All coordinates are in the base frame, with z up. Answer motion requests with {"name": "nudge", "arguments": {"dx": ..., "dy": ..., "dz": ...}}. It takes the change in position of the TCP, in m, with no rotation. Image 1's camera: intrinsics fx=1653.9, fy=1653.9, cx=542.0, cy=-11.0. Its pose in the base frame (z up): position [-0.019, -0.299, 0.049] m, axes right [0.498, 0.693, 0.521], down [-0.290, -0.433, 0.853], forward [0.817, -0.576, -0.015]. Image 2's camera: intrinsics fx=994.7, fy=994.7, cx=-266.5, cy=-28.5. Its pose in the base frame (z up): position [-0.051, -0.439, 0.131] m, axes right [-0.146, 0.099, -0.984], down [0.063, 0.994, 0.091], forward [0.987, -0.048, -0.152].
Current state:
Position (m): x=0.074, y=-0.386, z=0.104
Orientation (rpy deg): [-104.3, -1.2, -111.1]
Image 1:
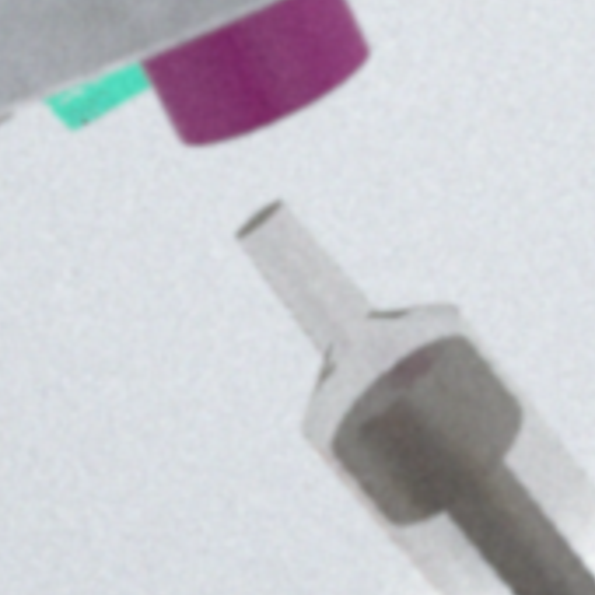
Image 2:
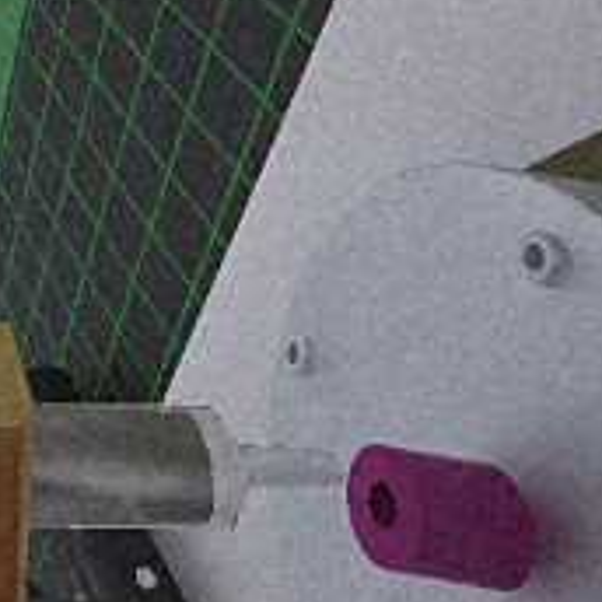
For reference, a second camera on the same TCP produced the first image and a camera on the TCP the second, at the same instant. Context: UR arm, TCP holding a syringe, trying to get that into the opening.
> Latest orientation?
[-104.3, -1.2, -111.1]

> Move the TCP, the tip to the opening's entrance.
{"name": "nudge", "arguments": {"dx": 0.001, "dy": 0.006, "dz": -0.006}}
